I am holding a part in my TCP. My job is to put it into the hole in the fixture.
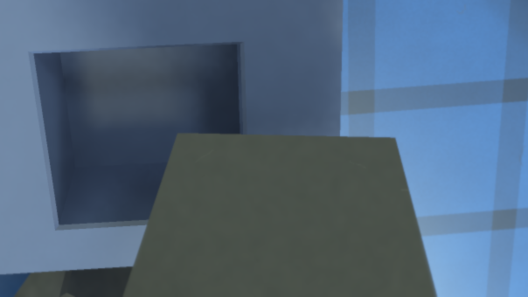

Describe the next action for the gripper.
Tilt the part's back end 6.7° to the right and 3.2° further from the camera, pivoting on its tip. Shift the part 2.83 cm to the left and 1.12 cm nearer to the camera. Then slide it straight in.
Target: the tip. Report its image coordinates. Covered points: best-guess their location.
(284, 225)
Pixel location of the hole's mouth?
(145, 140)
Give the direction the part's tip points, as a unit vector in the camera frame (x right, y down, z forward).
[0.05, -0.34, 0.94]
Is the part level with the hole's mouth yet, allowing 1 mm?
no
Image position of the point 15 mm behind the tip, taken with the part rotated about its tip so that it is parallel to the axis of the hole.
(292, 274)
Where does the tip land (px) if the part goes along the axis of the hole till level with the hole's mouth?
(277, 180)
